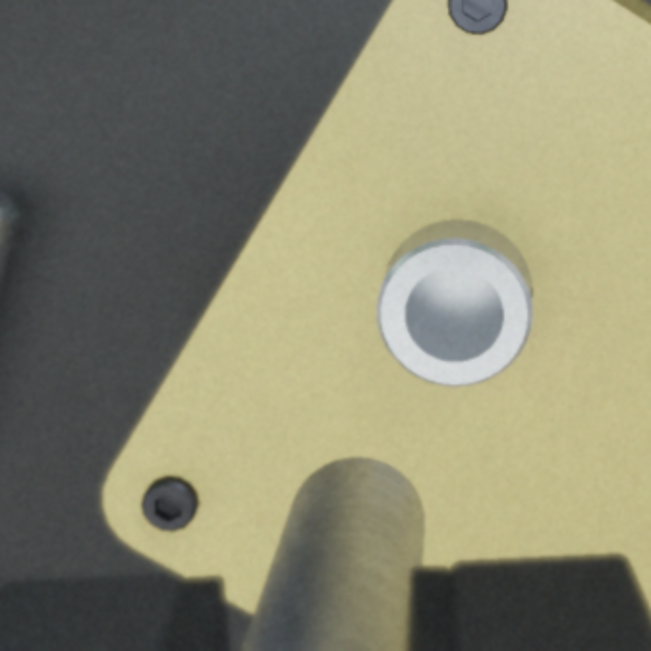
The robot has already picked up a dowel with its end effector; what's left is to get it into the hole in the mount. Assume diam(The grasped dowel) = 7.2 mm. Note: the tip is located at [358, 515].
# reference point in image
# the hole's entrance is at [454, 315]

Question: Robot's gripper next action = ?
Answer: Swing the dowel's tail end 7 deg away from the camera, pivoting on its tip. Move the dowel 3 mm right and 2 mm toward the camera. Then guide it straight in.
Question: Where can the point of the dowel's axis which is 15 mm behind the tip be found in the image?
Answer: [334, 641]
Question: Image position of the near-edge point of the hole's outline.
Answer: [464, 268]
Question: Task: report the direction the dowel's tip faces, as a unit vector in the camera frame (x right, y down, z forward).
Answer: [-0.04, -0.11, 0.99]
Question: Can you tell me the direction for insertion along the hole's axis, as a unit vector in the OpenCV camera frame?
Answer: [0.01, -0.23, 0.97]
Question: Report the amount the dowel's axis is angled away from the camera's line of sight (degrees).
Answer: 20 deg
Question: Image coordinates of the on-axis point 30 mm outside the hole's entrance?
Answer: [424, 498]
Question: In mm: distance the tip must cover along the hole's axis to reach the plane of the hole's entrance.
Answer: 30 mm
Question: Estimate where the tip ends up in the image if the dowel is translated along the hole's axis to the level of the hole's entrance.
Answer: [406, 330]
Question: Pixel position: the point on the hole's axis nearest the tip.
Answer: [425, 495]
